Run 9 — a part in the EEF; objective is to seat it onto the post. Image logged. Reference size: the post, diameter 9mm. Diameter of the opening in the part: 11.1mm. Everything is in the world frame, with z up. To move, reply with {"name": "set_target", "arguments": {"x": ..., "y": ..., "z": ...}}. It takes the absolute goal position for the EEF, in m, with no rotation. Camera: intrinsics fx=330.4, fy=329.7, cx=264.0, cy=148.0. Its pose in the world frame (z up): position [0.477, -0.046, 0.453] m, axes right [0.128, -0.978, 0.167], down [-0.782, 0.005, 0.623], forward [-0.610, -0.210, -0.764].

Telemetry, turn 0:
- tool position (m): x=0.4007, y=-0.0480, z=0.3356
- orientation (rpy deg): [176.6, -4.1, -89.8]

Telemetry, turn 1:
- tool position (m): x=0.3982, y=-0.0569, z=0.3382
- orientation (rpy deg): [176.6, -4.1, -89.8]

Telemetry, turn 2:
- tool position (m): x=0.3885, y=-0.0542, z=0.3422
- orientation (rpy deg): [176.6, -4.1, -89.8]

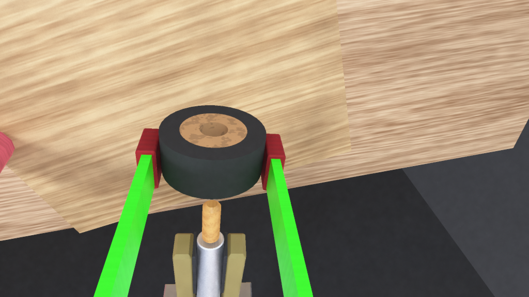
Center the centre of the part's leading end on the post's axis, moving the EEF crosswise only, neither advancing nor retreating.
{"name": "set_target", "arguments": {"x": 0.3882, "y": -0.0549, "z": 0.3367}}
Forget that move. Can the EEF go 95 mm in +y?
{"name": "set_target", "arguments": {"x": 0.3885, "y": 0.0408, "z": 0.3422}}
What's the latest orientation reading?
[176.6, -4.1, -89.8]
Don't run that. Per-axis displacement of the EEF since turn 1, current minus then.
x=-0.0097, y=0.0027, z=0.0040
